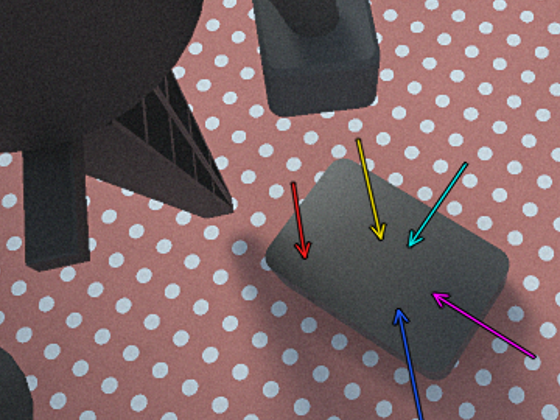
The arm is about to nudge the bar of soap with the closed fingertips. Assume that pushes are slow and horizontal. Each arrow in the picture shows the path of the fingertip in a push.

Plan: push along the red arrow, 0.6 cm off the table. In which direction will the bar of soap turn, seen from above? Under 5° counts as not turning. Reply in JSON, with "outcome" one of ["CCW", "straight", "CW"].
{"outcome": "CCW"}
